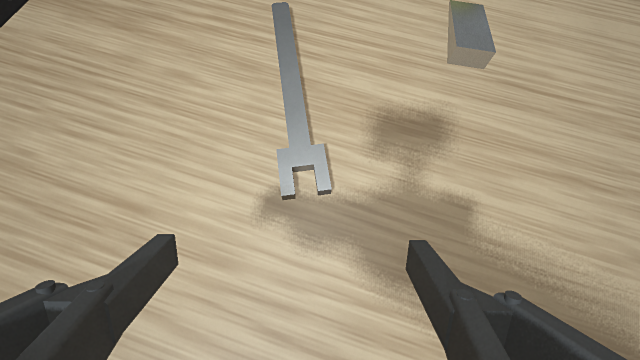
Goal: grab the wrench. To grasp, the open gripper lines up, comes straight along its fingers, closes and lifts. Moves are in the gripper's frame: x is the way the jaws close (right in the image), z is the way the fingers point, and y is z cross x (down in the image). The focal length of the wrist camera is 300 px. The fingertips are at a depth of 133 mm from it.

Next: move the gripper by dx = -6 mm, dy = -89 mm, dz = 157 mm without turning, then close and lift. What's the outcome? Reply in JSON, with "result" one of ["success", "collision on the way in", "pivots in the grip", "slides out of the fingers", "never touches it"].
{"result": "never touches it"}
